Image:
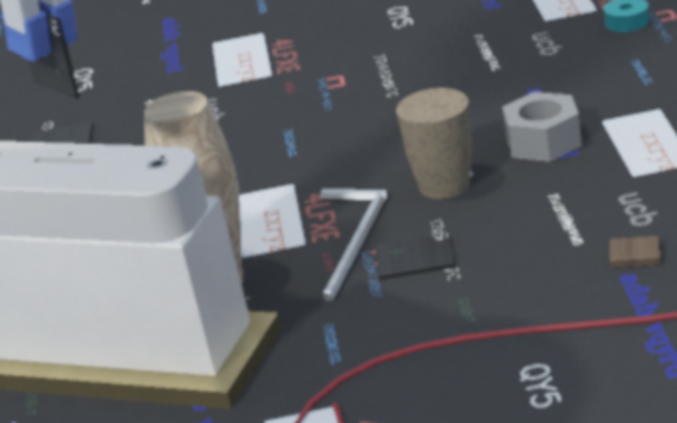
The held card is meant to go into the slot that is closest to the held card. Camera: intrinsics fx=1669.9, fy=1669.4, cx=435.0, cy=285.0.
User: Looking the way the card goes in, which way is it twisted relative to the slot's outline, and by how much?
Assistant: Clockwise, 23°

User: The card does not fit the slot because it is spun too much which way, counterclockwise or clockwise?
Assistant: clockwise

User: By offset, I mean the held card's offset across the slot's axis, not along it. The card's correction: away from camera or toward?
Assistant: Away from the camera.

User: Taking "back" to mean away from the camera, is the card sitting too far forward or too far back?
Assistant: too far forward

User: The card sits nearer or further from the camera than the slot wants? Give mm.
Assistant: Nearer, 3.8 mm.

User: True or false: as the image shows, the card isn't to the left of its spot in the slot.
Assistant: True

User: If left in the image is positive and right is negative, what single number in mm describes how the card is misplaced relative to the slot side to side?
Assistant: -4.7 mm

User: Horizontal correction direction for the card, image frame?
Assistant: left

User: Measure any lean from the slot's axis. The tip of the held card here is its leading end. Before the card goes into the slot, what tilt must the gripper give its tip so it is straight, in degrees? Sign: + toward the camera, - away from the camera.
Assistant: +3°

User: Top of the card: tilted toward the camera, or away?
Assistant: Toward

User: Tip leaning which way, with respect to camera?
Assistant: Away from the camera.
